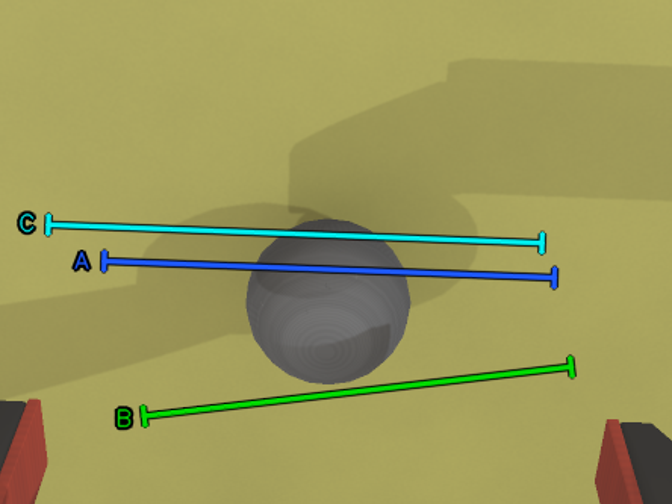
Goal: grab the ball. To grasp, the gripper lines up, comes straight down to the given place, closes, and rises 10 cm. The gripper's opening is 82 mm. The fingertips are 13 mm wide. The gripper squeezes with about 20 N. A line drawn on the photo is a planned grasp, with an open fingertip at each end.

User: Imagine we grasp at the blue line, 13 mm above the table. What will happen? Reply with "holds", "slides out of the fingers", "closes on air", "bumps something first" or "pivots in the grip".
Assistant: holds
